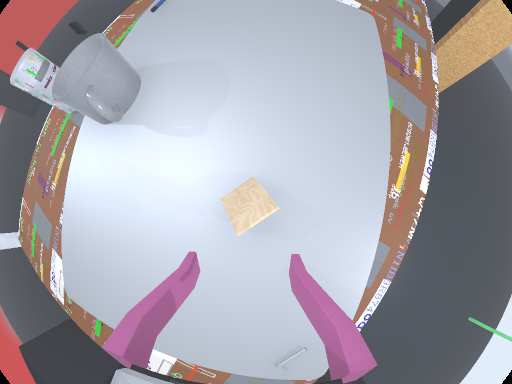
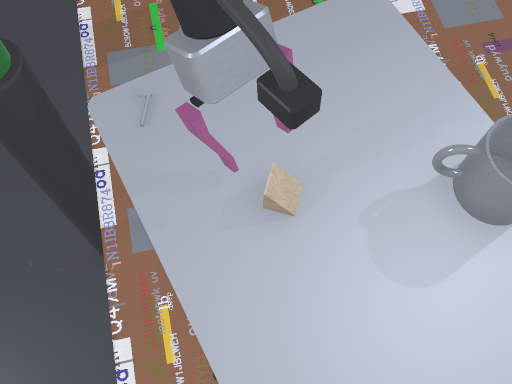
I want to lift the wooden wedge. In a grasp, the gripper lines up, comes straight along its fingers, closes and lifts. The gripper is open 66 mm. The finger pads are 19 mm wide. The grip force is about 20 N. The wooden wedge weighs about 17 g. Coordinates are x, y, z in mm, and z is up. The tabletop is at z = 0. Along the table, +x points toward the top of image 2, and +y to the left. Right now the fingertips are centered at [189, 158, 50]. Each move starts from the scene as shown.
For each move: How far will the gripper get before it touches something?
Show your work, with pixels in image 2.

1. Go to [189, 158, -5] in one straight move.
Path of the gripper's tip: [258, 147] to [257, 171]
Height above the table: 50 mm to -5 mm
After 46 mm, a finger hits the table at [274, 147].
Answer: About 46 mm

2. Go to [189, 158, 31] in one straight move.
Path of the gripper's tip: [258, 147] to [258, 156]
Height above the table: 50 mm to 31 mm
Nothing is in the way.
Answer: All the way

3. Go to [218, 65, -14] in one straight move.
Path of the gripper's tip: [258, 147] to [336, 152]
Height above the table: 50 mm to -14 mm
After 43 mm, a finger hits the wooden wedge at [271, 170].
Answer: About 43 mm

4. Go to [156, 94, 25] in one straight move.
Path of the gripper's tip: [258, 147] to [319, 186]
Height above the table: 50 mm to 25 mm
After 40 mm, a finger hits the wooden wedge at [266, 186].
Answer: About 40 mm
